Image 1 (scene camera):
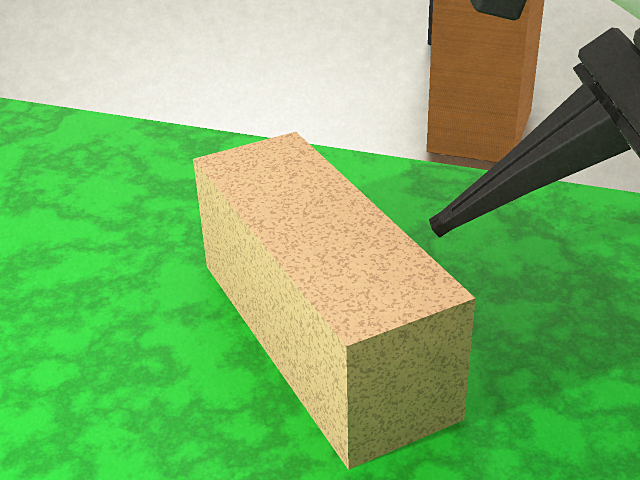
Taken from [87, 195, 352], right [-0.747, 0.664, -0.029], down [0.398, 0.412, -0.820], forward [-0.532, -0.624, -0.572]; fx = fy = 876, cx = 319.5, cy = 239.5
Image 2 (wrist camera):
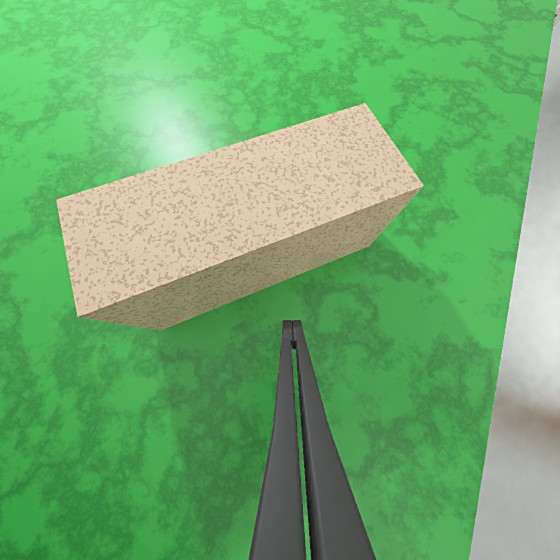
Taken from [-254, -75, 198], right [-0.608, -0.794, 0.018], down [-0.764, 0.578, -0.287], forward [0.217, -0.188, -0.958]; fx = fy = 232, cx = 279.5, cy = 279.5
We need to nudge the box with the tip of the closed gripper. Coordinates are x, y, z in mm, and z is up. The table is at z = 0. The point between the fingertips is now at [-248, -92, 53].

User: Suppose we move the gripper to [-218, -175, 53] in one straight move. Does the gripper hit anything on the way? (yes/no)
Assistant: yes
